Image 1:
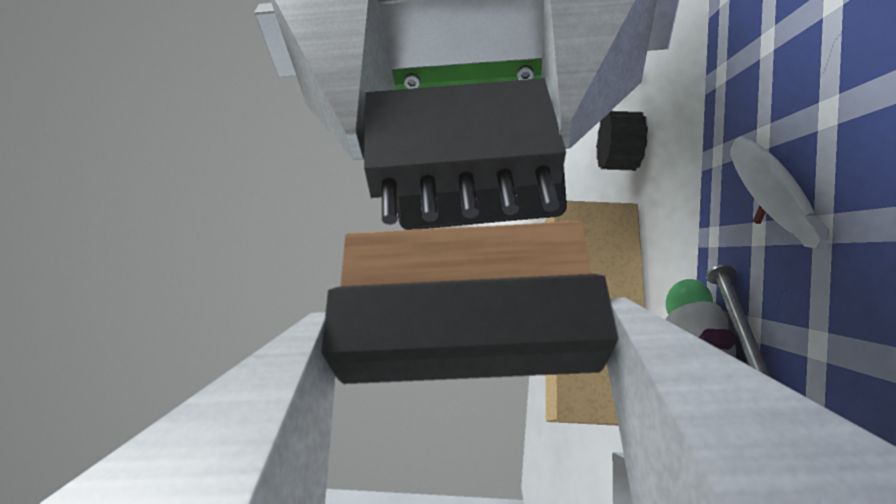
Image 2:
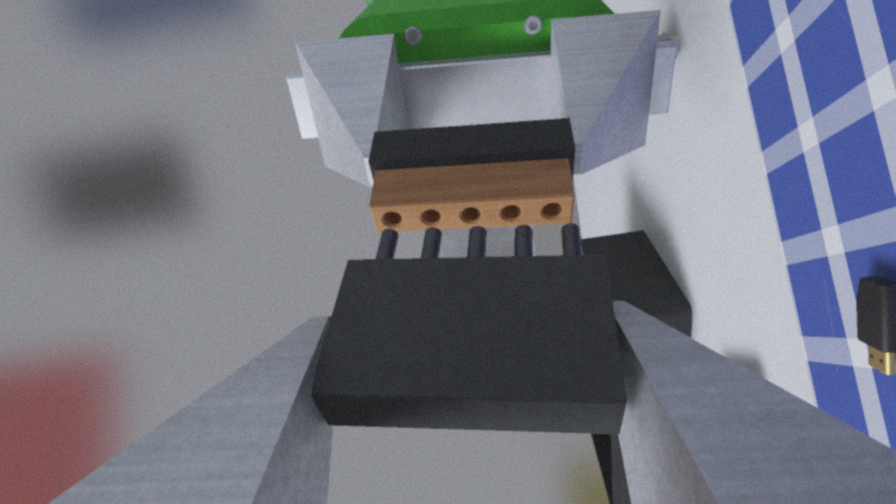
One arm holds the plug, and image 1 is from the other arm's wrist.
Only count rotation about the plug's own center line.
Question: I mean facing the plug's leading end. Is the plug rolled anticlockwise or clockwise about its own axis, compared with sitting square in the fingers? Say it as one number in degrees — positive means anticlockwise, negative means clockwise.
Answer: -4
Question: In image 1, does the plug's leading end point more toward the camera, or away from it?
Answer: Toward
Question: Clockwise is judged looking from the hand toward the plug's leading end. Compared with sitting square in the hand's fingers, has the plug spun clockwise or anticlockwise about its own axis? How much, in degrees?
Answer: 4° anticlockwise
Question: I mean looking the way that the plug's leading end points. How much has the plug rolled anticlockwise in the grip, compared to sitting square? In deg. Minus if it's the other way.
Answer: 4
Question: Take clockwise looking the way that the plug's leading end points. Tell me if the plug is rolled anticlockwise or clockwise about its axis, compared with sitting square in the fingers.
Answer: Anticlockwise
